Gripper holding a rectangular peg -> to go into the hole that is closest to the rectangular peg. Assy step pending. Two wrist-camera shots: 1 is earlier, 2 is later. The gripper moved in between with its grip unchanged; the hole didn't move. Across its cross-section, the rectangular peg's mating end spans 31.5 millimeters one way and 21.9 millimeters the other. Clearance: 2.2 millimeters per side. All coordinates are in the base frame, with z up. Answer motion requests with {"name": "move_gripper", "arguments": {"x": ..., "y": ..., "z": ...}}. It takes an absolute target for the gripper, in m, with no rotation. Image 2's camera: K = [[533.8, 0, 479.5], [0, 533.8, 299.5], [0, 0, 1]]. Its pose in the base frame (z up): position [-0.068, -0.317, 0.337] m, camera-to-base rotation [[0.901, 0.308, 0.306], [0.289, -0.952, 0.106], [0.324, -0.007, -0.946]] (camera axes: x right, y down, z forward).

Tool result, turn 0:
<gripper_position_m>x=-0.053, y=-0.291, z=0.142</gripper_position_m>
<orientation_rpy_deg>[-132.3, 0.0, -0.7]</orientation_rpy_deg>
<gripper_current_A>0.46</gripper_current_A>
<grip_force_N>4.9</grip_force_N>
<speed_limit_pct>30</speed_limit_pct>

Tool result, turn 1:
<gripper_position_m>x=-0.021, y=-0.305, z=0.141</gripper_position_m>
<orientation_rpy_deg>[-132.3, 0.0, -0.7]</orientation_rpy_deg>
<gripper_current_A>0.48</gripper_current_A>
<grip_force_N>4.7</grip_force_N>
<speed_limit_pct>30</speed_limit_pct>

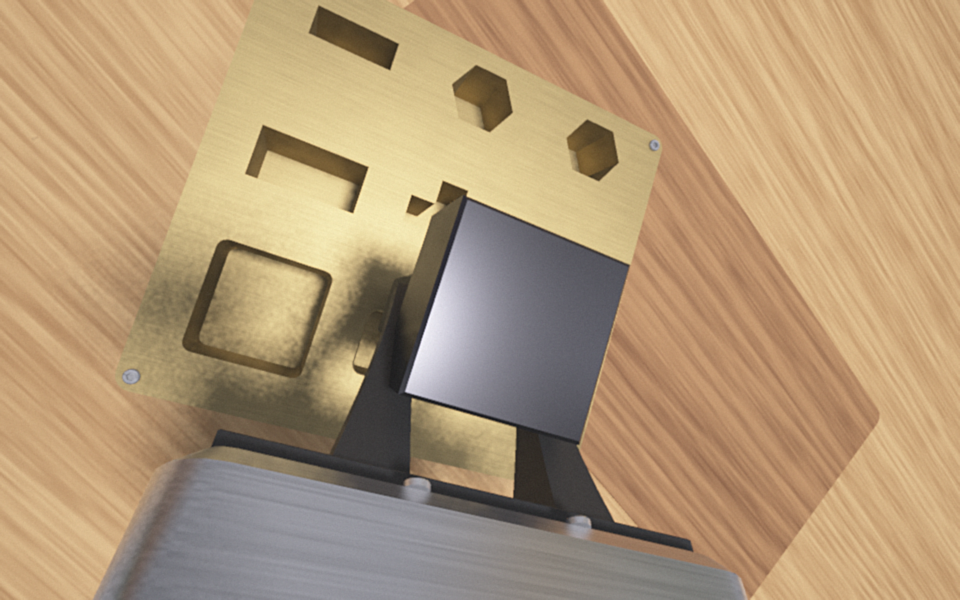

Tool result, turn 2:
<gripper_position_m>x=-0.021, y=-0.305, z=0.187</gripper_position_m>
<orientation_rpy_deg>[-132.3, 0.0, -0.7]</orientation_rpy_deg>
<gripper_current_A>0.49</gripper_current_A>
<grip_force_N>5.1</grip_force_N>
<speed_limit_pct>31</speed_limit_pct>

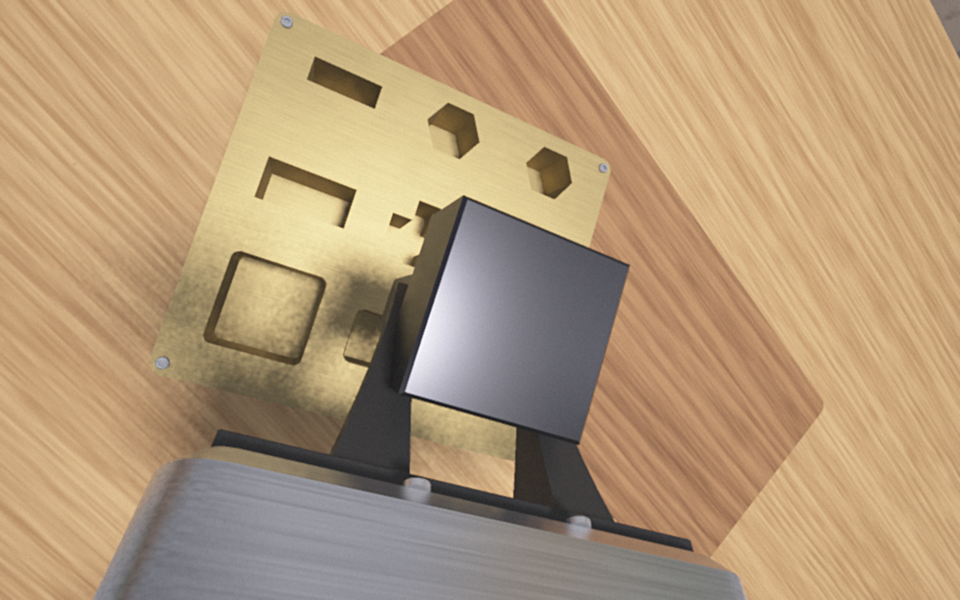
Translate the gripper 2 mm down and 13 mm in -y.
{"name": "move_gripper", "arguments": {"x": -0.021, "y": -0.318, "z": 0.185}}
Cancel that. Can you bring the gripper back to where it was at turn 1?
{"name": "move_gripper", "arguments": {"x": -0.021, "y": -0.305, "z": 0.141}}
